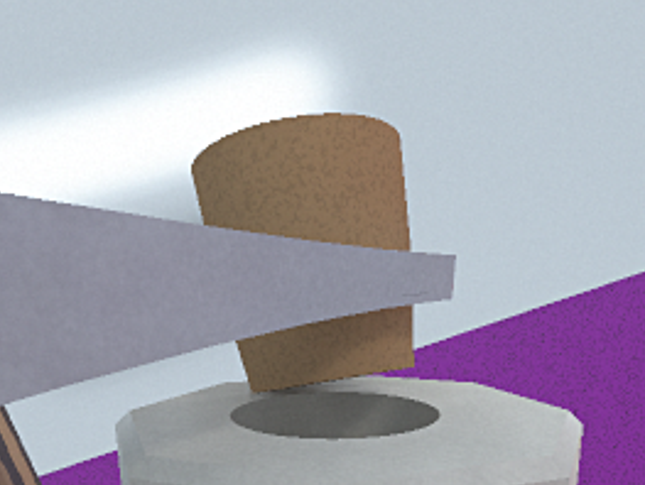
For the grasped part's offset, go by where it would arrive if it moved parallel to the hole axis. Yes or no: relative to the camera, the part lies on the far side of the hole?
Yes
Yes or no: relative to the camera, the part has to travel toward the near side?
Yes
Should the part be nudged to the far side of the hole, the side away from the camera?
No
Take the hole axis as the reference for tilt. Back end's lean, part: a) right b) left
b
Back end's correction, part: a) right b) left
a
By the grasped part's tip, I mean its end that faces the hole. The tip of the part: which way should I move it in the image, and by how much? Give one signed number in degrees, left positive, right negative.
9°
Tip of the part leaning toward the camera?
Yes
